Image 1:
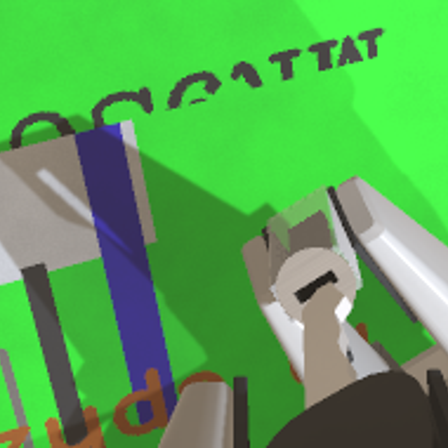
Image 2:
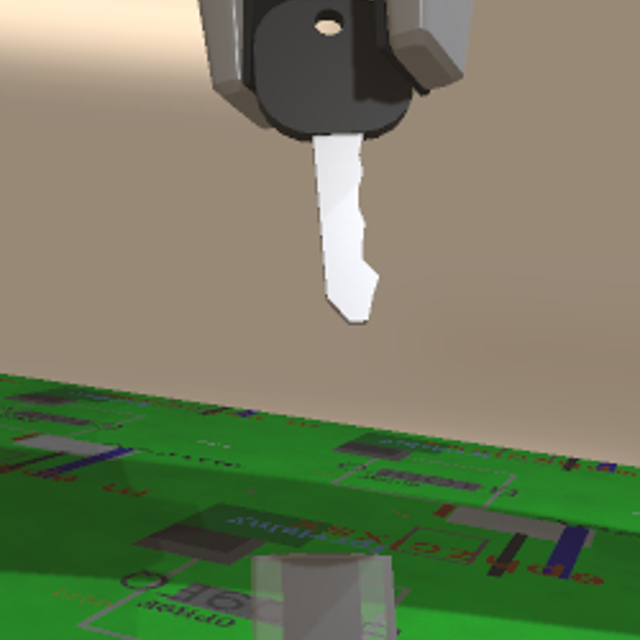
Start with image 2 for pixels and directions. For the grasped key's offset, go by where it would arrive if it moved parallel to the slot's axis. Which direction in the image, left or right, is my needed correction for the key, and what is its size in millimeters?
Left, 5.3 mm
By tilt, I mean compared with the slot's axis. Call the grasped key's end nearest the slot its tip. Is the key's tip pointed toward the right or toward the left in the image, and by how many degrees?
Toward the right, 2.3°
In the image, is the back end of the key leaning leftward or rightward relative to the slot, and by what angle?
Leftward, 2.3°
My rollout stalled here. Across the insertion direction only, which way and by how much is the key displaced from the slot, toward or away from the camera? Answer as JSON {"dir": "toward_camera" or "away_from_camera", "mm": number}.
{"dir": "away_from_camera", "mm": 11.0}
